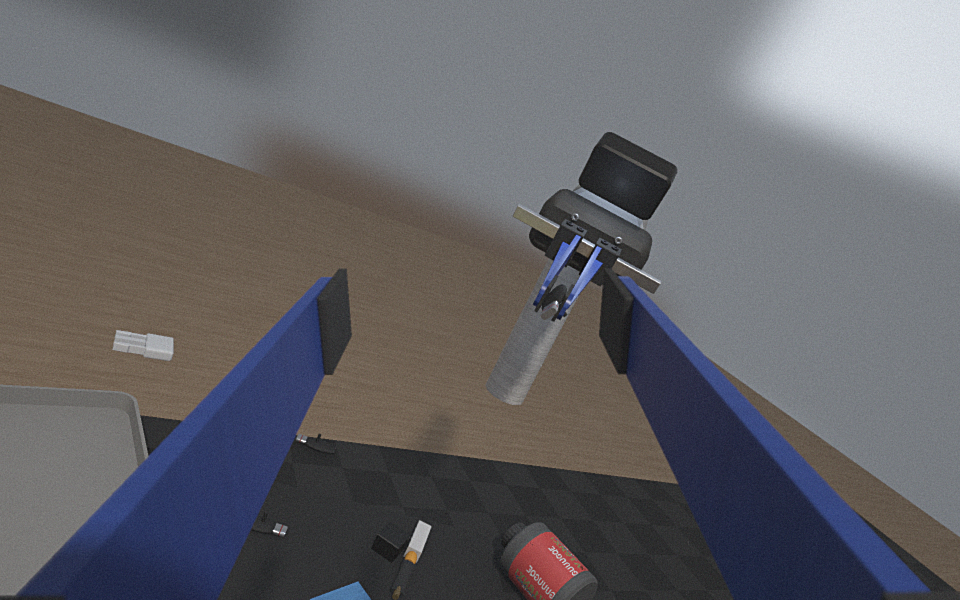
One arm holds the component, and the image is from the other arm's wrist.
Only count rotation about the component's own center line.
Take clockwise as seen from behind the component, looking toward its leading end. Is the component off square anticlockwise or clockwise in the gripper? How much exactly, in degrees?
Anticlockwise, 25°
